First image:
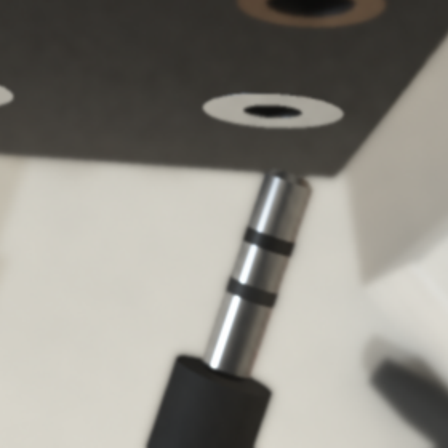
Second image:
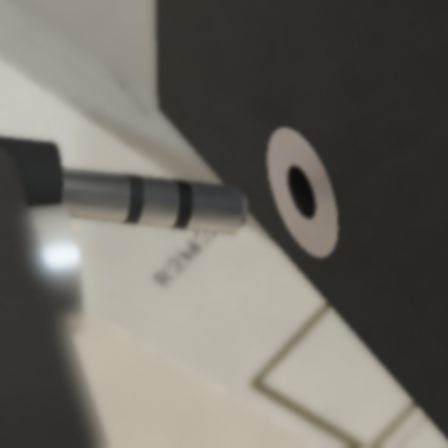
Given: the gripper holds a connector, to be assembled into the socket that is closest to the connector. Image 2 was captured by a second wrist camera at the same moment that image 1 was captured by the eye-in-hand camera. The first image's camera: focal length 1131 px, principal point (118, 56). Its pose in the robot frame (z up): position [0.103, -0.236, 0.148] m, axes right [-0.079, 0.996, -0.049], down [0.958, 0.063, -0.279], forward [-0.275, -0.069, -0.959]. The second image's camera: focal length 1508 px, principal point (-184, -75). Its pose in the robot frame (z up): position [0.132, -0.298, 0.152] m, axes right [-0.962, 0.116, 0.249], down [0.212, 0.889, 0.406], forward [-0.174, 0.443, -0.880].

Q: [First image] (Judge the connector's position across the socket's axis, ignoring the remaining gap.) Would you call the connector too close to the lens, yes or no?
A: No
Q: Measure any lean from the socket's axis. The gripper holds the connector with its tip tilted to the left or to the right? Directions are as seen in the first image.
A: The tip is tilted to the right.
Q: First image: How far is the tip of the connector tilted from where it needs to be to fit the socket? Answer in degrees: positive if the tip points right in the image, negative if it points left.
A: +16°
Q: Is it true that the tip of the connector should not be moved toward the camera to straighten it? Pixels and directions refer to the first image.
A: Yes
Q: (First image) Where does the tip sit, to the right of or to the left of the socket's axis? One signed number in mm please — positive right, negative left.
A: 1.4
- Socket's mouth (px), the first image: (272, 111)
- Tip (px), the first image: (291, 173)
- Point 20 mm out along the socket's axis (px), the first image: (258, 426)
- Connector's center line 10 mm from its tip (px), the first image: (243, 316)
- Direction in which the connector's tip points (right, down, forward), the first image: [0.33, -0.95, 0.03]
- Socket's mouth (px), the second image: (302, 191)
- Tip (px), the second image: (241, 211)
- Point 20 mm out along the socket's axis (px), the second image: (35, 263)
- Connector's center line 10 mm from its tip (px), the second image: (104, 196)
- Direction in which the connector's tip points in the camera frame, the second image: [0.99, 0.12, 0.09]
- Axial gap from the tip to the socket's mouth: 3.9 mm
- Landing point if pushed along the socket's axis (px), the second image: (290, 197)
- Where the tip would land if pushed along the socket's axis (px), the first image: (293, 117)
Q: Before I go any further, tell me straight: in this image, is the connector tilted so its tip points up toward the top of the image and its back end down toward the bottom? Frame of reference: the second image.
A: No
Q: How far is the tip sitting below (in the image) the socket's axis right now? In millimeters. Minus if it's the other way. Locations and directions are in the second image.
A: 0.2
